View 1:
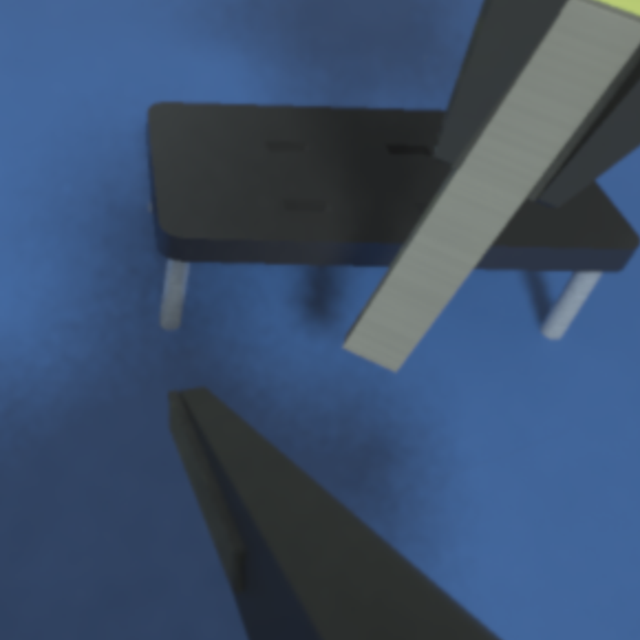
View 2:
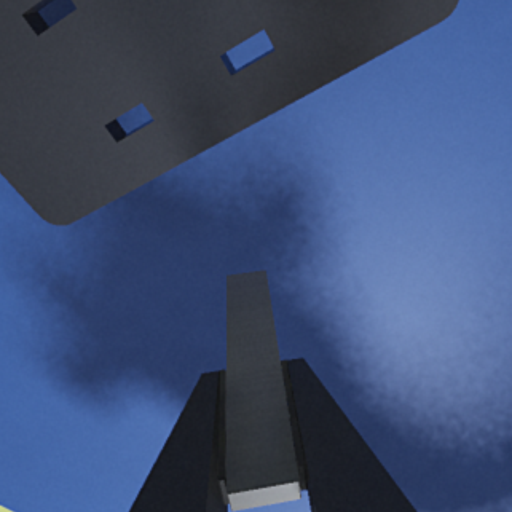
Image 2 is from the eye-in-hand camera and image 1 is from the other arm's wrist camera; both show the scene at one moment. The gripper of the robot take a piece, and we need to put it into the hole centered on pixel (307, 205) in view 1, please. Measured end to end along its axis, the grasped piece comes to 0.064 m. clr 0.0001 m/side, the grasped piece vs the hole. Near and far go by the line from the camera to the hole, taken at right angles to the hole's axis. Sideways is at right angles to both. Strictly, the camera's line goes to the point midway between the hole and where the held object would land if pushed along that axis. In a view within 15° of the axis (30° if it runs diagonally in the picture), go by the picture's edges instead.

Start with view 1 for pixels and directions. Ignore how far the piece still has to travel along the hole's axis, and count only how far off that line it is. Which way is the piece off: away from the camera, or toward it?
toward
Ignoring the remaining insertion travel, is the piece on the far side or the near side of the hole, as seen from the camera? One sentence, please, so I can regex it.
It is on the near side.
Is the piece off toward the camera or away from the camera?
toward the camera
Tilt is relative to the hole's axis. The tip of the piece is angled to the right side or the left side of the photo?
It is angled to the left side.
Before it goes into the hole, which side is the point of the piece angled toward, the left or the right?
It's angled toward the left.
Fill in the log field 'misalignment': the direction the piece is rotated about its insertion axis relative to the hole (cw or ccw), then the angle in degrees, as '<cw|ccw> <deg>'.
cw 24
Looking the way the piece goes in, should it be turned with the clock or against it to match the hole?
Against it
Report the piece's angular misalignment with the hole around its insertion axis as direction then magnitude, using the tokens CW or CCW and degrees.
CW 24
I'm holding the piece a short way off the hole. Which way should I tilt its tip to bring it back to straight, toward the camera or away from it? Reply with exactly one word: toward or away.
away
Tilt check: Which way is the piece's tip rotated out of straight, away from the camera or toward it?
The tip is rotated 5° toward the camera.
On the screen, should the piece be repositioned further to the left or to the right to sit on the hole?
It should be repositioned further to the left.
